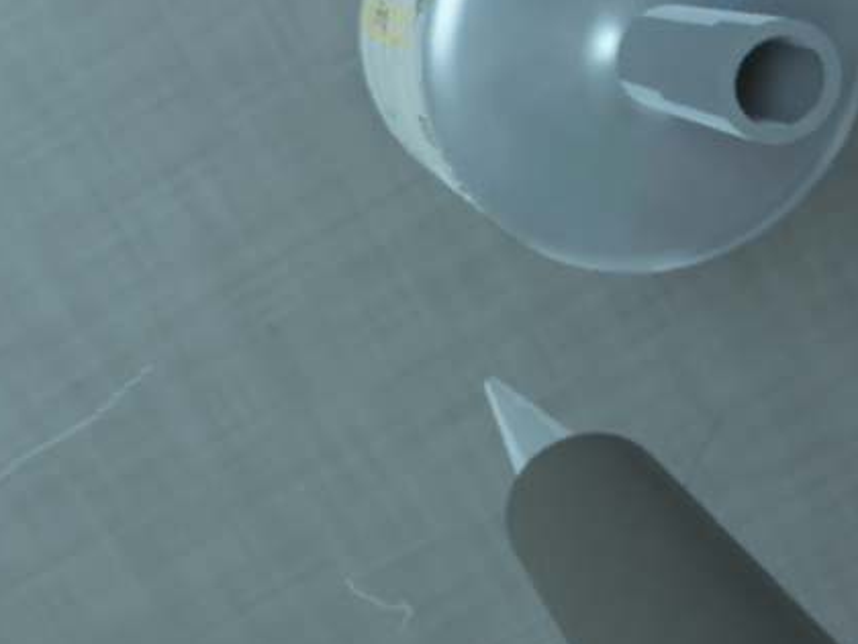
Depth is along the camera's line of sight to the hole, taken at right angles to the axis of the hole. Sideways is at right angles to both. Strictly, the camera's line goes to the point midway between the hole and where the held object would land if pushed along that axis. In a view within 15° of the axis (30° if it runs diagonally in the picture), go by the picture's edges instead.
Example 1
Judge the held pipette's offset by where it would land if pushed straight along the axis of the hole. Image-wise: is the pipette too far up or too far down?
Too far down
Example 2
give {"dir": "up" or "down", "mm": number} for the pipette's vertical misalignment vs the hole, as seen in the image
{"dir": "down", "mm": 41}
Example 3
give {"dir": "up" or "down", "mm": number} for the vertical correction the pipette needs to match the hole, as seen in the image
{"dir": "up", "mm": 41}
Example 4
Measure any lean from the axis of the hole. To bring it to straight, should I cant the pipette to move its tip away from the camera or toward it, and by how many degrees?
Tip toward the camera, 2°
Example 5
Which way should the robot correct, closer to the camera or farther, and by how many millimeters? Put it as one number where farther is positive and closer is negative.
+15 mm
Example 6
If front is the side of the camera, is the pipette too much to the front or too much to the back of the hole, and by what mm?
Too much to the front, 15 mm.
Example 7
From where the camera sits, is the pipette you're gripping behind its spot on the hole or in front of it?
In front
